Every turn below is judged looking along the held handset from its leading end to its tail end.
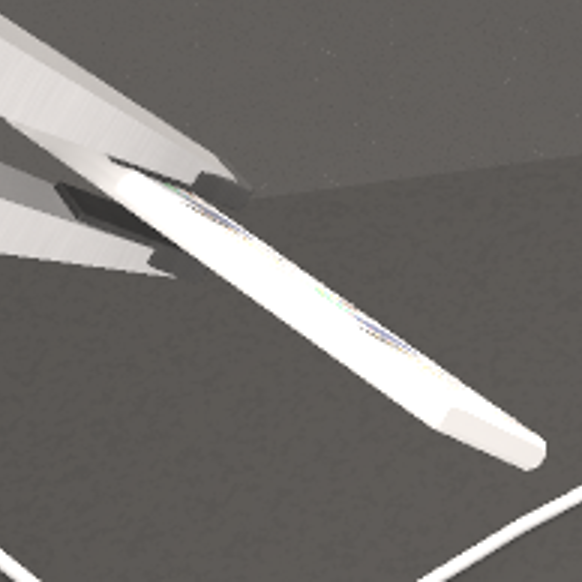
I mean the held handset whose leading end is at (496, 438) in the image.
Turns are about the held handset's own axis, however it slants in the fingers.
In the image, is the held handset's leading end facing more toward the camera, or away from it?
toward

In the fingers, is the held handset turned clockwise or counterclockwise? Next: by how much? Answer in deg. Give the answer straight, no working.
10° clockwise
